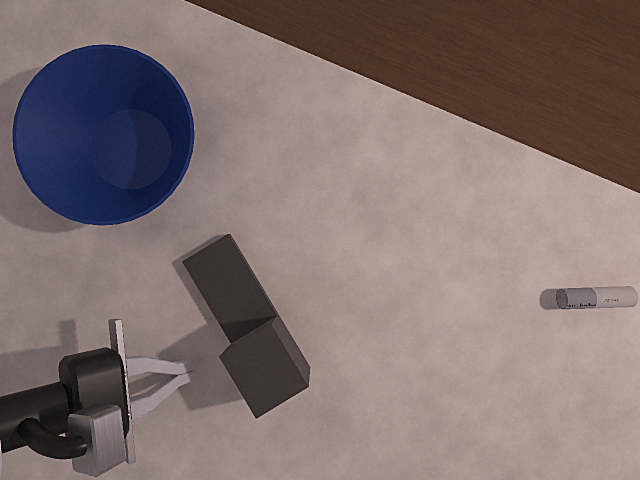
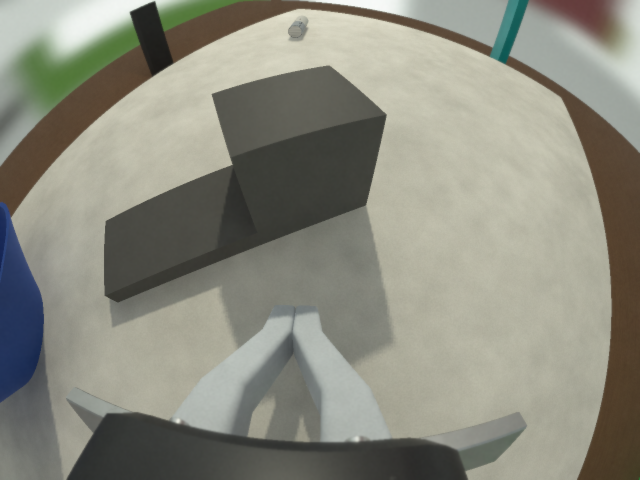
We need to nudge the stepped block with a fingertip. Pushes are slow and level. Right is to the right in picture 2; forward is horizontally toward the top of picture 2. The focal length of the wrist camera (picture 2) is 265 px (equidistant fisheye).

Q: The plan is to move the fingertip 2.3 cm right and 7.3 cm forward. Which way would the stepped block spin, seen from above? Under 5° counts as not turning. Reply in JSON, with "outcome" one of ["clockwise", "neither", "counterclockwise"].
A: {"outcome": "counterclockwise"}

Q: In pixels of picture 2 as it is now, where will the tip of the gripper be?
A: (344, 185)

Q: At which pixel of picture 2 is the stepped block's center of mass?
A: (263, 169)

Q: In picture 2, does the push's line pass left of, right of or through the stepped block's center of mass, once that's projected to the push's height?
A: Right of it
